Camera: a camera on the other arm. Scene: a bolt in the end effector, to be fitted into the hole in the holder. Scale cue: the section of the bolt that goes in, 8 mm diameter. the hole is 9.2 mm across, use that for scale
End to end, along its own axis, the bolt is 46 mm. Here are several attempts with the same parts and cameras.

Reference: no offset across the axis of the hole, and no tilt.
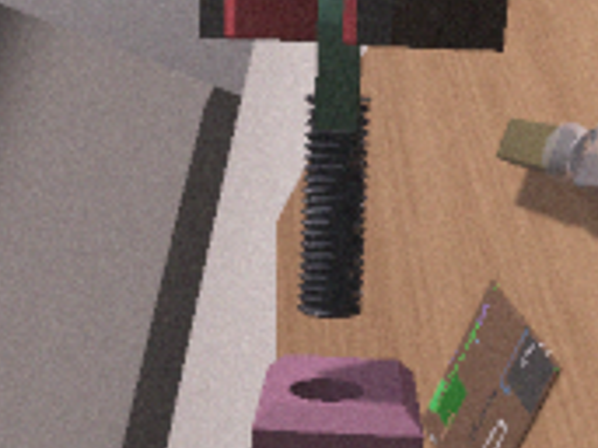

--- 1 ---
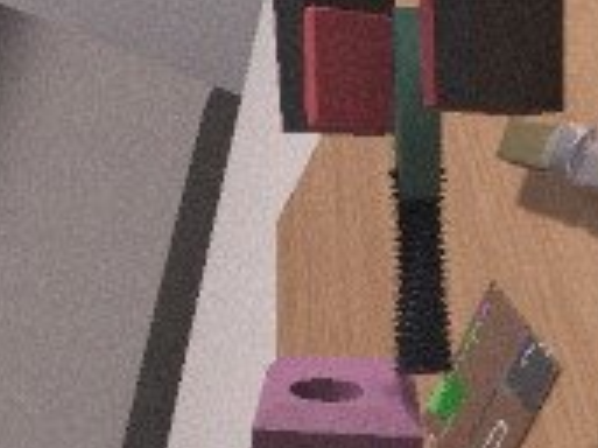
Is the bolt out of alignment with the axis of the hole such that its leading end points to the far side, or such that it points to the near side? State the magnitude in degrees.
Near side, 10°

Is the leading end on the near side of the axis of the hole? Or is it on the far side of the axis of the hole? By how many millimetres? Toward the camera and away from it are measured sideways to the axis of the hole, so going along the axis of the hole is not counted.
Far side, 7 mm
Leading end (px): [423, 371]
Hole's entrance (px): [326, 389]
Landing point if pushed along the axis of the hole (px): [423, 377]

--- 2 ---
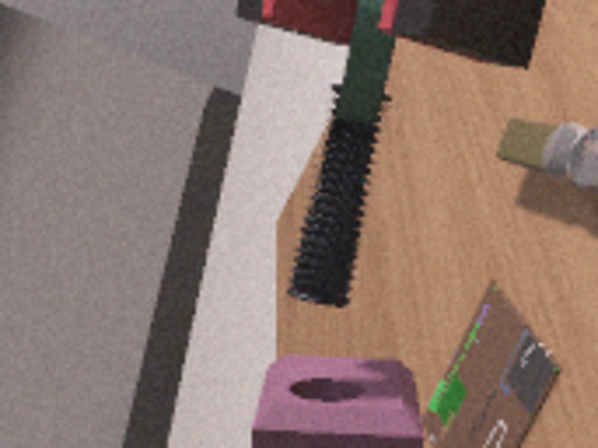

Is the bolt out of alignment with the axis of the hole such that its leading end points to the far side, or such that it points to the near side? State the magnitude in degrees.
Near side, 5°

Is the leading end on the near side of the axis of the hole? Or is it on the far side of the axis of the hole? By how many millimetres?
Far side, 1 mm
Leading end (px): [317, 299]
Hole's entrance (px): [326, 389]
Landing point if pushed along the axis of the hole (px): [313, 386]

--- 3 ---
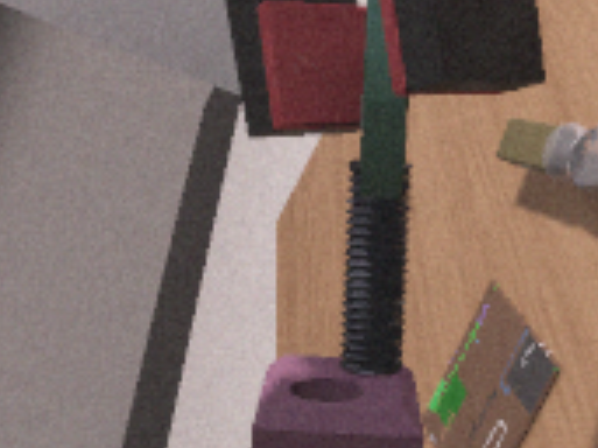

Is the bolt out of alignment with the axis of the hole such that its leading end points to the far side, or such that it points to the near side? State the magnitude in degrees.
0°

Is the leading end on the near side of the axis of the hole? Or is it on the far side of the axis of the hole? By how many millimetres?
Far side, 4 mm
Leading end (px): [370, 368]
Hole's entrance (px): [326, 389]
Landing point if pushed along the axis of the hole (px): [370, 381]

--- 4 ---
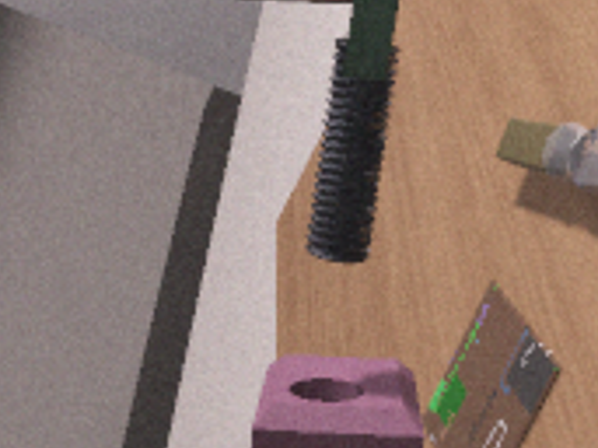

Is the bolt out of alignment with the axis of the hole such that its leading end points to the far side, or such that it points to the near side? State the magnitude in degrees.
Far side, 6°

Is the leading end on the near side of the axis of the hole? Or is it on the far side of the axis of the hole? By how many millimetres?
Far side, 3 mm
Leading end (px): [336, 253]
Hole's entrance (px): [326, 389]
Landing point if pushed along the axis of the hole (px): [331, 382]

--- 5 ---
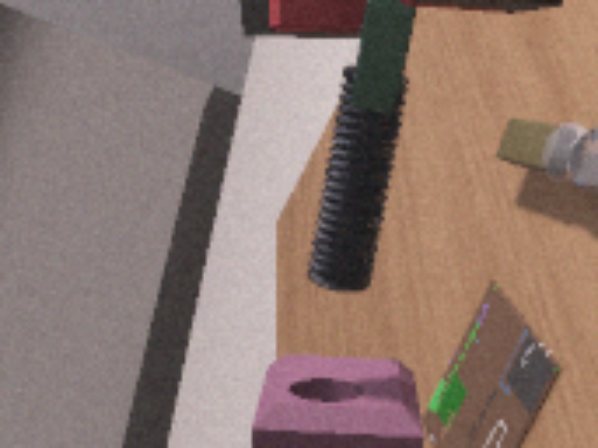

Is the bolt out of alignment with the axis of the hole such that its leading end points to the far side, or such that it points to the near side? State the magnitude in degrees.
Far side, 9°

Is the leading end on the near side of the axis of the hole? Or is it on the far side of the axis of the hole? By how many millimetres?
Far side, 2 mm
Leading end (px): [338, 280]
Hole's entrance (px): [326, 389]
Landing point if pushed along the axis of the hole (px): [333, 385]

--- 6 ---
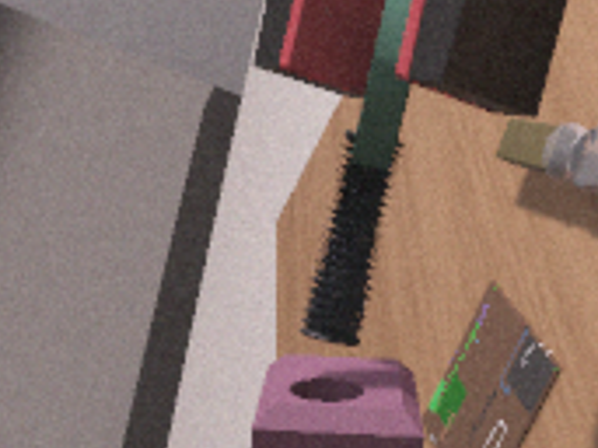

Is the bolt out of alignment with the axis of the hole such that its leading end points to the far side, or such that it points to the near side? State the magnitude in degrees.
Near side, 9°

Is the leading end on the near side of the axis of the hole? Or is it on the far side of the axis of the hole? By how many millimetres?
Far side, 4 mm
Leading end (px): [329, 339]
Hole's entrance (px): [326, 389]
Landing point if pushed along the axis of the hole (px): [327, 378]

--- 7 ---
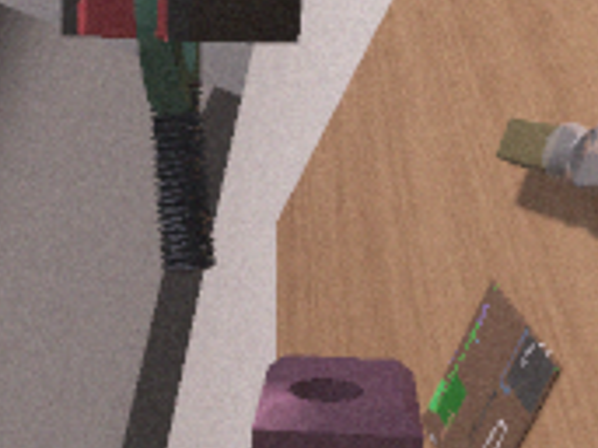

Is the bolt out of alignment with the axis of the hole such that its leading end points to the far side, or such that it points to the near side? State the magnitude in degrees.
0°

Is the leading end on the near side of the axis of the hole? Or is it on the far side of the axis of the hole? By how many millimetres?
Far side, 24 mm
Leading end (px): [188, 266]
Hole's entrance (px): [326, 389]
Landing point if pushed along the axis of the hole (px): [187, 332]
